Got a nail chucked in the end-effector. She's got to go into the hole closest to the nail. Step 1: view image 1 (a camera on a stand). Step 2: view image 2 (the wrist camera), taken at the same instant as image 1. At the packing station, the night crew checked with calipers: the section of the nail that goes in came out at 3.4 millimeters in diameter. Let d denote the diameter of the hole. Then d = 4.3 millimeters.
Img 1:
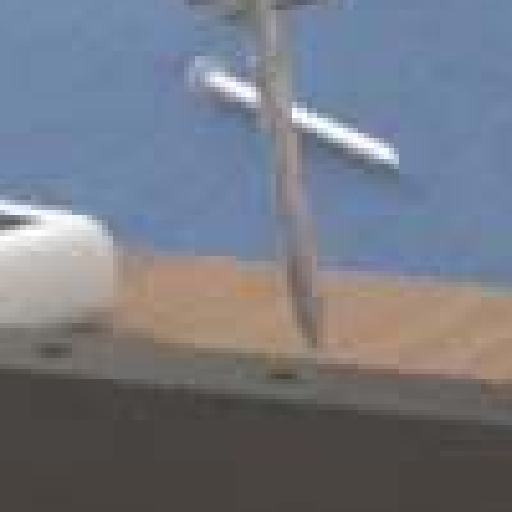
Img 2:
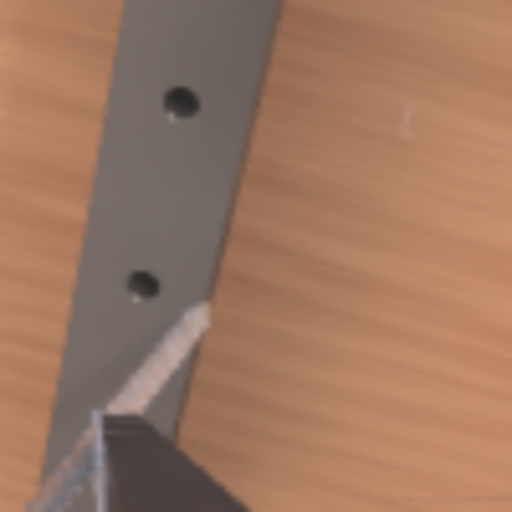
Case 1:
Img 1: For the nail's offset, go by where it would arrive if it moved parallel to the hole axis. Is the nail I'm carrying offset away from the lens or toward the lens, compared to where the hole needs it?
It's offset away from the lens.

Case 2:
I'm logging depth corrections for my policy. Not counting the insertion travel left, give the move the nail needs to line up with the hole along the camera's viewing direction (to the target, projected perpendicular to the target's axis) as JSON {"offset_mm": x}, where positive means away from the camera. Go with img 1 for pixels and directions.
{"offset_mm": -8.5}

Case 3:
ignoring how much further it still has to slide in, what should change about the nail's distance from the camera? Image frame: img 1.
make it closer

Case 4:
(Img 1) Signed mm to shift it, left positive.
3.0 mm

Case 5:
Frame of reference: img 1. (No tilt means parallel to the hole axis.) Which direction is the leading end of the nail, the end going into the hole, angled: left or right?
right

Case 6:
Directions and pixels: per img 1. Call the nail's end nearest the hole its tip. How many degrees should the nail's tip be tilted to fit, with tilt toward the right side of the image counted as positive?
-9.4°

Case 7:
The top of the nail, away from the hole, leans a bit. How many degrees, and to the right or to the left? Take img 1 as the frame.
9.4° to the left

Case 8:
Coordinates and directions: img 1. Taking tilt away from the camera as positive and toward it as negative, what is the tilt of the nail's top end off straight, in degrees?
-7.6°

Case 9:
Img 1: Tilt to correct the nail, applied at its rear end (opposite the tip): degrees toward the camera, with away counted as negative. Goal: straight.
-7.6°

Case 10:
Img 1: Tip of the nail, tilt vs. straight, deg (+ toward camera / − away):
-7.6°
